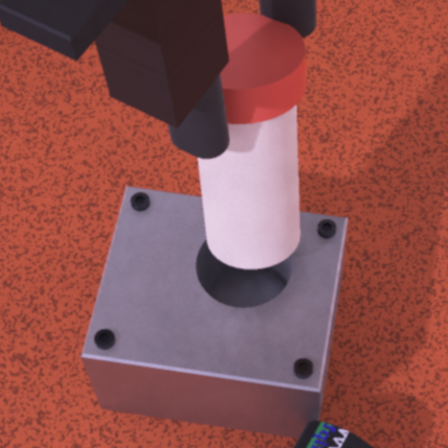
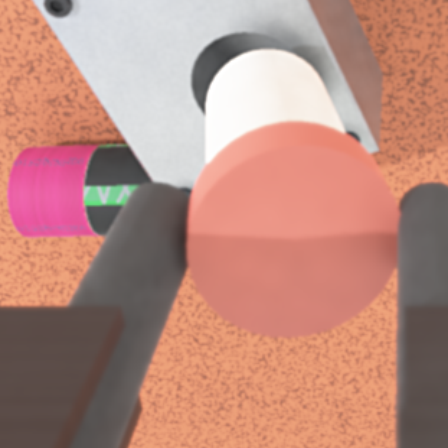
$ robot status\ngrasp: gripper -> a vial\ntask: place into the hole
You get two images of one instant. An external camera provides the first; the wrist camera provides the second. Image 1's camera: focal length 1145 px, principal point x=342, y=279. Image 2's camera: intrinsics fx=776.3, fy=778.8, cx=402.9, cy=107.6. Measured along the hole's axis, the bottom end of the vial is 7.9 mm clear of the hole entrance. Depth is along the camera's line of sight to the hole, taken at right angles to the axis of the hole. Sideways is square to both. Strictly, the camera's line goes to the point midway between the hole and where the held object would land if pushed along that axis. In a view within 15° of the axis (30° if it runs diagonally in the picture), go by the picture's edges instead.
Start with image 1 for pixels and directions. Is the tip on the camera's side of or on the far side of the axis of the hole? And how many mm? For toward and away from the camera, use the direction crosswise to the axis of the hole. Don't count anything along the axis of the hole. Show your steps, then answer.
Image 1: tip at x=253, y=238, hole at x=244, y=264
Image 2: tip at x=267, y=105, hole at x=251, y=87
Let g be the gap along the axis, d the offset away from image 1's camera, and s the offset to the right in image 1
s ≈ 3.0 mm
In image 1 it looks 7.1 mm out along the axis: 0.47 g + 0.88 d - 0.01 s = 7.1
In image 2 it looks 2.7 mm out along the axis: 0.5 g - 0.72 d + 0.48 s = 2.7
Solving: g = 8.0 mm, d = 3.8 mm
=> 3.8 mm to the far side
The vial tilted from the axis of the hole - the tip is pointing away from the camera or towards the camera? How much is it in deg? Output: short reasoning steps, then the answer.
Tip at x=253, y=238
50 mm back along its center line: x=243, y=92
If it were straight, that would be at x=249, y=136
The difference has a component of 49.2 px away from the camera
At about 3.4 px/mm, that's 49.2 / 3.4 = 14.5 mm
Its back end leans asin(14.5 / 50) = 17° that way, so its tip points towards the camera
=> 17° towards
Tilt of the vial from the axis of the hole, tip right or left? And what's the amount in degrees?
1° right
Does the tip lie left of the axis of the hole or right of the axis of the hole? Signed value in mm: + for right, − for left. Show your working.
Tip at x=253, y=238, hole at x=244, y=264
Gap along the axis ≈ 7.9 mm
Pushed straight in, it lands at x=254, y=251
Its miss has a component of 10.7 px right
Scale that way ≈ 3.55 px/mm
Offset = 10.7 / 3.55 = 3.0 mm
=> 3.0
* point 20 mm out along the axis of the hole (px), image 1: x=242, y=229
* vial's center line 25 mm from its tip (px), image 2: x=276, y=148
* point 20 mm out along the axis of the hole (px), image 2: x=234, y=133
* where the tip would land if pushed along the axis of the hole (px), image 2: x=272, y=88
